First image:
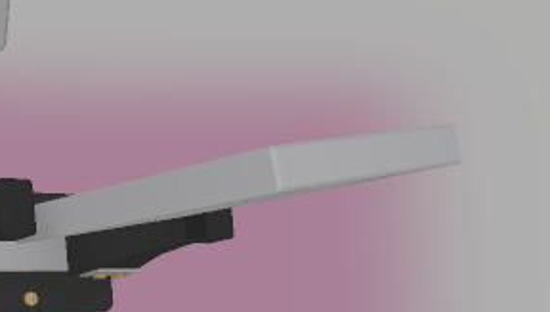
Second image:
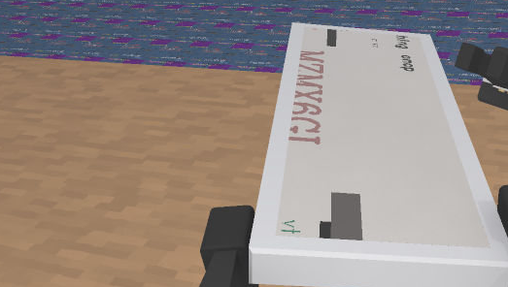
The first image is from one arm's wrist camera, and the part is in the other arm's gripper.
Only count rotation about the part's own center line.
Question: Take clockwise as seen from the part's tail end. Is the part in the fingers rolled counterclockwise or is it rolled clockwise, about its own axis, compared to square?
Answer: Clockwise
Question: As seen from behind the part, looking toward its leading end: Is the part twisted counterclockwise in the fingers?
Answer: No
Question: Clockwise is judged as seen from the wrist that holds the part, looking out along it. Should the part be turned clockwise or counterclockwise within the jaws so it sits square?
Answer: Counterclockwise
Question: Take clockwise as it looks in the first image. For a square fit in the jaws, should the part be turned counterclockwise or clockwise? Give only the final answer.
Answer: Clockwise
